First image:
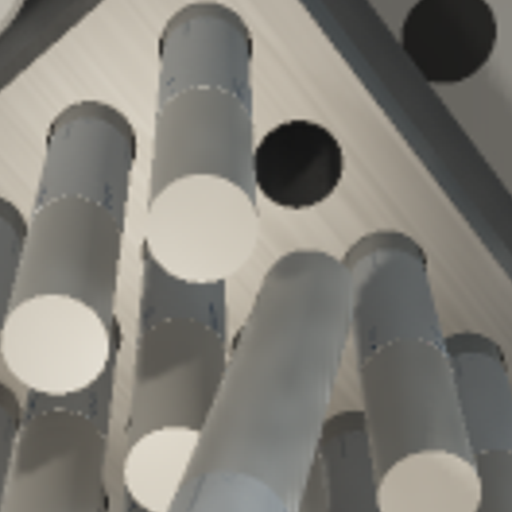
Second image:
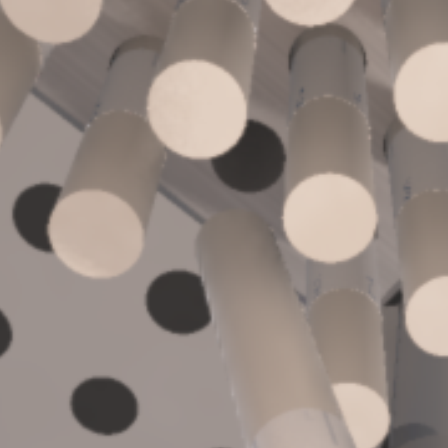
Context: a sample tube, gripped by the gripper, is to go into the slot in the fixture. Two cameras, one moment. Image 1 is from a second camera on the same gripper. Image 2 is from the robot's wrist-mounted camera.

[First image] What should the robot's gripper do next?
Tilt the sample tube's back end 10 degrees right and 3 degrees away from the camera, pivoting on its tip. Shift the sample tube 1 mm toward the camera. Then push it straight in.
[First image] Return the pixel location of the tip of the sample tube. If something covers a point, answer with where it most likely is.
[310, 292]
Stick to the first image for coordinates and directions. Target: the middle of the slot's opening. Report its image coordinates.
[298, 165]
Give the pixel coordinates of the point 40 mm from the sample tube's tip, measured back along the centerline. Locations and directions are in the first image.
[243, 485]
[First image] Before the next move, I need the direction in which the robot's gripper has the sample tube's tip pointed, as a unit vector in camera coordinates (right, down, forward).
[0.21, -0.55, 0.81]
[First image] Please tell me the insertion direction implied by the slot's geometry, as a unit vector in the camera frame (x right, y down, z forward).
[0.04, -0.58, 0.81]
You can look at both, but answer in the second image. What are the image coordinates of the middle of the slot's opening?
[248, 156]
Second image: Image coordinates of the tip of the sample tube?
[234, 244]
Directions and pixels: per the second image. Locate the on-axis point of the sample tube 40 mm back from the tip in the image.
[290, 416]
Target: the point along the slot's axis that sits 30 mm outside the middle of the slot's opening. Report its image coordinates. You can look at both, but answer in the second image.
[237, 248]
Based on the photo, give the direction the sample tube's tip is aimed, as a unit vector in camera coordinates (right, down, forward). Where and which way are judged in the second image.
[-0.22, -0.58, 0.79]
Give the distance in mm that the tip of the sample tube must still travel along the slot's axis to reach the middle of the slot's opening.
32 mm
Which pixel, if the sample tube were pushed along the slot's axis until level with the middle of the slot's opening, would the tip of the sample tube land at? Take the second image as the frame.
[246, 147]
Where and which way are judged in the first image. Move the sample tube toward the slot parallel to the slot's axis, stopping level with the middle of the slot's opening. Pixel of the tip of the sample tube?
[297, 176]
